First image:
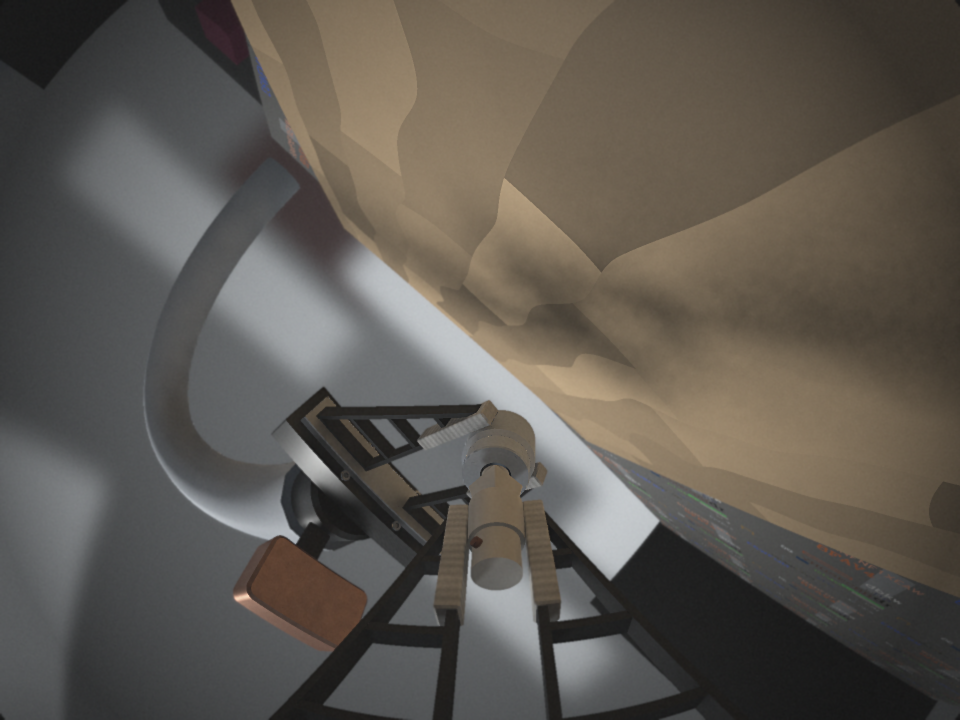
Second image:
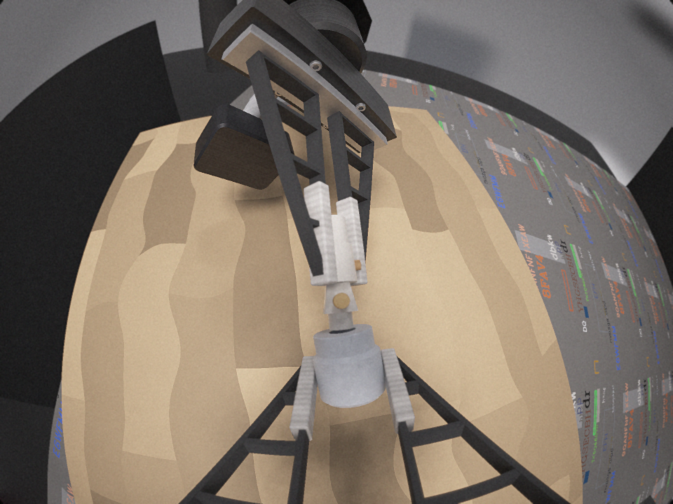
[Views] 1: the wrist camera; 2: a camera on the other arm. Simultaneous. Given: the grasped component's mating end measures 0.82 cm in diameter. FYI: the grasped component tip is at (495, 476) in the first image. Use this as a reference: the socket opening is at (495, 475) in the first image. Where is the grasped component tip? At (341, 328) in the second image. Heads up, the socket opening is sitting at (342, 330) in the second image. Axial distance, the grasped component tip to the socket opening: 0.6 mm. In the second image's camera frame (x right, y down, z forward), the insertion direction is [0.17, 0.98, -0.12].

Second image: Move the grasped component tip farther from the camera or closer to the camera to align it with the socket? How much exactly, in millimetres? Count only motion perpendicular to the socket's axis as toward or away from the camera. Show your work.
The second image: tip at (341, 328), socket at (342, 330)
The first image: tip at (495, 476), socket at (495, 475)
Let g be the gap along the axis, d the offset away from the second image's camera, and s the offset to the right in the second image
s ≈ -0.2 mm
In the second image it looks 0.6 mm out along the axis: 0.98 g + 0.18 d = 0.6
In the first image it looks 0.1 mm out along the axis: 0.55 g - 0.62 d + 0.55 s = 0.1
Solving: g = 0.6 mm, d = 0.2 mm
Final answer: Closer, 0.2 mm
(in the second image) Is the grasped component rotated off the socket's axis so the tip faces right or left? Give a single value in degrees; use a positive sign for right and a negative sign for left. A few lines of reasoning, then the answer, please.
Tip at (341, 328)
10 mm back along its center line: (338, 299)
If it were straight, that would be at (336, 299)
The difference has a component of 2.1 px right
At about 2.99 px/mm, that's 2.1 / 2.99 = 0.7 mm
Its rear end leans asin(0.7 / 10) = 4° that way, so its tip points left
Final answer: -4
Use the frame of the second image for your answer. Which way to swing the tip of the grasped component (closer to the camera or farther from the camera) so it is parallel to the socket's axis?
Farther
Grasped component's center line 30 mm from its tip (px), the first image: (496, 548)
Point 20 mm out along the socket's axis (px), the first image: (487, 519)
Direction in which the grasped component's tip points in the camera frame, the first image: [0.03, -0.26, 0.96]
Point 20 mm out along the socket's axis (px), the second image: (332, 272)
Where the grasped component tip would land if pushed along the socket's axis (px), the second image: (341, 330)
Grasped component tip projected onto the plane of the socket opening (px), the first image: (495, 475)
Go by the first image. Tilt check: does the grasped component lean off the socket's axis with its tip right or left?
Left
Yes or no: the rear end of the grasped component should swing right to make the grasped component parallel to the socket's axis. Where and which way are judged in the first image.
No
